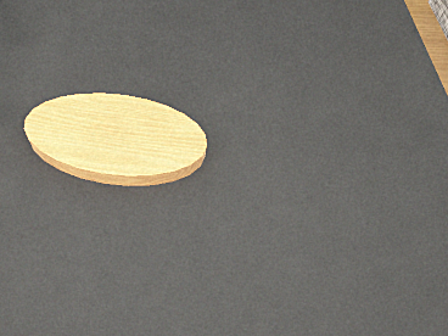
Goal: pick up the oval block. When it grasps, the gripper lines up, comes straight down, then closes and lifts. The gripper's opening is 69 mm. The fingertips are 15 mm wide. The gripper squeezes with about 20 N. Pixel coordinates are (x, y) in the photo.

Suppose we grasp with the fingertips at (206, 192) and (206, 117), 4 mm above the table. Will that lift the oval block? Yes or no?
No
